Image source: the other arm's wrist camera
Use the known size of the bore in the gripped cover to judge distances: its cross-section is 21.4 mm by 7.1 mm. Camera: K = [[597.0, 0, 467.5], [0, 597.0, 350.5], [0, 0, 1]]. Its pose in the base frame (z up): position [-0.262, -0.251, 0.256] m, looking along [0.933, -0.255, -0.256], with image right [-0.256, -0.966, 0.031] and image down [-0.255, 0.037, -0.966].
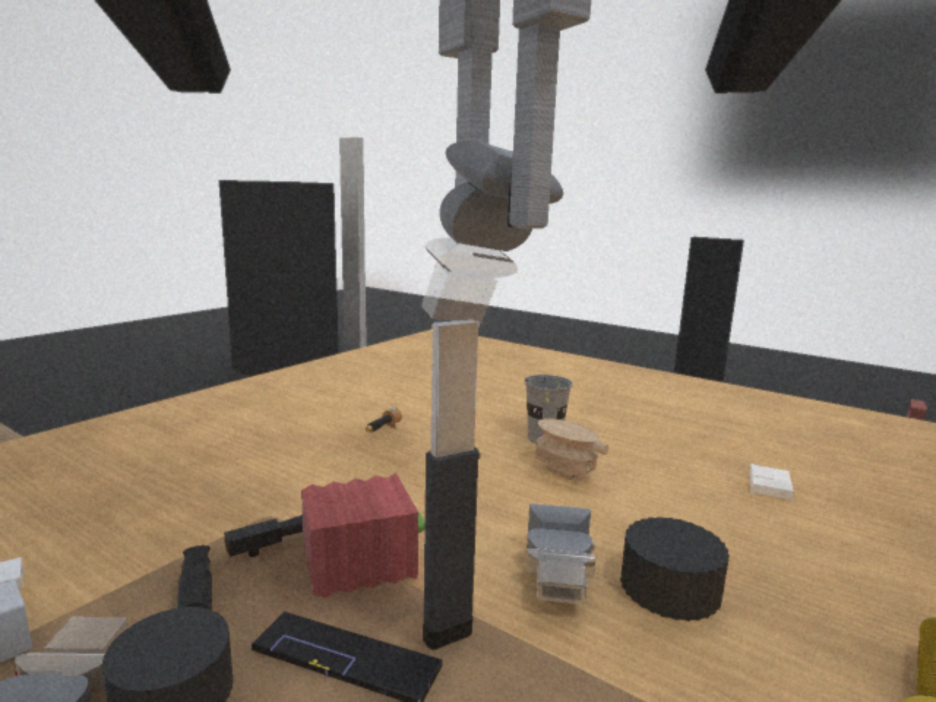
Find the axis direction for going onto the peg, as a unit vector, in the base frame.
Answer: [0.00, 0.00, -1.00]

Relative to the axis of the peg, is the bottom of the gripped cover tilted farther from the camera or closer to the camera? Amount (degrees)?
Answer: Farther, 12°

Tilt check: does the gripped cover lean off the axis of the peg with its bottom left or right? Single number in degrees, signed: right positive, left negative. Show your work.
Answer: Bottom at (451, 314)
50 mm back along its center line: (491, 208)
If it were straight, that would be at (454, 198)
The difference has a component of 36.5 px right
At about 2.4 px/mm, that's 36.5 / 2.4 = 15.2 mm
Its top leans asin(15.2 / 50) = 18° that way, so its bottom points left
Answer: -18

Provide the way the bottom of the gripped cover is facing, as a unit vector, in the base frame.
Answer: [0.26, 0.25, -0.93]

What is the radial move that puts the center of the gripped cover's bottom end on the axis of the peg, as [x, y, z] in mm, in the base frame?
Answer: [3.2, -2.9, 0.0]

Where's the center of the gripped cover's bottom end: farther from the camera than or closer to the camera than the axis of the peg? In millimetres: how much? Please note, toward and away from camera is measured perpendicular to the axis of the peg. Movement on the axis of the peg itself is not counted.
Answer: Hard to tell from this view: probably between 16.0 mm closer and 2.0 mm closer. A closer look or another angle would help.

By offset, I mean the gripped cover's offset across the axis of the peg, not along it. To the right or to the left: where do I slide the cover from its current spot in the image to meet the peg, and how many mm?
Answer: To the right, 2.0 mm

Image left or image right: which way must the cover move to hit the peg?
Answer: Image right

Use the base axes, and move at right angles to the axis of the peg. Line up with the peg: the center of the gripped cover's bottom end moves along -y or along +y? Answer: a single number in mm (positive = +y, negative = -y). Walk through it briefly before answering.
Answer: Move right ≈ 2.0 mm, along [-0.24, -0.97, 0.00]
Move farther from the camera ≈ 3.8 mm, along [0.97, -0.24, 0.00]
y: 2.0 × -0.97 + 3.8 × -0.24 = -2.9 mm
Answer: -2.9

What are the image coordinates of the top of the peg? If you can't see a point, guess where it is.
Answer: (455, 322)

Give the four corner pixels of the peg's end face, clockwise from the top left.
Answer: (431, 323), (472, 319), (479, 322), (438, 326)

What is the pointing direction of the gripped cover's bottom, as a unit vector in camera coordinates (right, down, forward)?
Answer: [-0.34, 0.84, 0.42]

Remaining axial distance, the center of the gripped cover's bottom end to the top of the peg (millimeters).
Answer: 4.5 mm

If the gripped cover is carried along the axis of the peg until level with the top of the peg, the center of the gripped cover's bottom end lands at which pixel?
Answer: (451, 324)

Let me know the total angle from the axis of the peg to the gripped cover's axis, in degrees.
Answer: 21°
